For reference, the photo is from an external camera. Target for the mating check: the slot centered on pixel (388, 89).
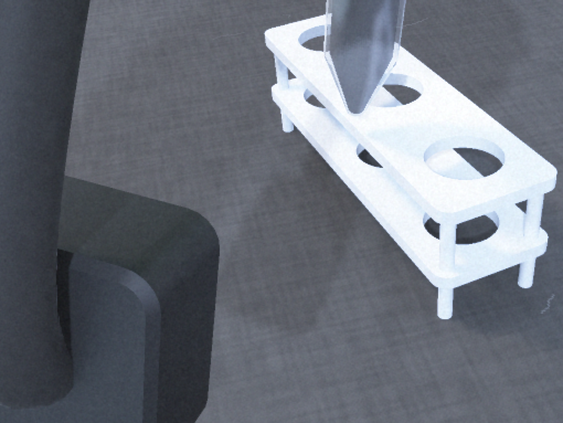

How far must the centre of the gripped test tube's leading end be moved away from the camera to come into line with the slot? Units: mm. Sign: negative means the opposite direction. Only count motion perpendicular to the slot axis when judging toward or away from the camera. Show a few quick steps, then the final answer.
Tip at (355, 111), slot at (388, 89)
Gap along the axis ≈ 8.3 mm
Pushed straight in, it lands at (356, 132)
Its miss has a component of 41.4 px nearer to the camera
Scale that way ≈ 1.4 px/mm
Offset = 41.4 / 1.4 = 29.6 mm
Answer: 29.6

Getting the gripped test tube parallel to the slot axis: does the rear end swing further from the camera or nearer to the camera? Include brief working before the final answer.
If it were straight, the gripped test tube would be seen about 60° from end-on
It's seen about 56° from end-on
Its rear end leans 60 - 56 = 4° nearer to the camera, so its tip points further from the camera
Answer: Further

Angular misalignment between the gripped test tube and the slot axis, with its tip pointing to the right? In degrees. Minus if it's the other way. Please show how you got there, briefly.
Tip at (355, 111)
30 mm back along its center line: (363, 31)
If it were straight, that would be at (351, 28)
The difference has a component of 11.7 px to the right
At about 3.17 px/mm, that's 11.7 / 3.17 = 3.7 mm
Its rear end leans asin(3.7 / 30) = 7° that way, so its tip points to the left
Answer: -7

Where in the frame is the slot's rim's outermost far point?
(387, 73)

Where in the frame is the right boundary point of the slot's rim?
(423, 88)

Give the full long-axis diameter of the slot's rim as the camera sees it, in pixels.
71 px

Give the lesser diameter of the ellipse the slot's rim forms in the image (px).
34 px

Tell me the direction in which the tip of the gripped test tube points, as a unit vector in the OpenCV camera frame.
[-0.05, 0.71, 0.70]

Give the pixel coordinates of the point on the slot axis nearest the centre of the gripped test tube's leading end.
(387, 69)
